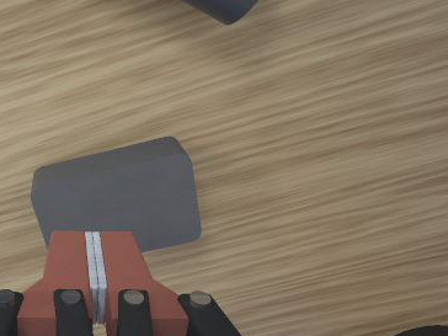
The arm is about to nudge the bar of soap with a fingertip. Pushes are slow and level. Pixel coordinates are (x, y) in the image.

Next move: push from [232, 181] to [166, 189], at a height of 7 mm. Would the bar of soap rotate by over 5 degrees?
No.
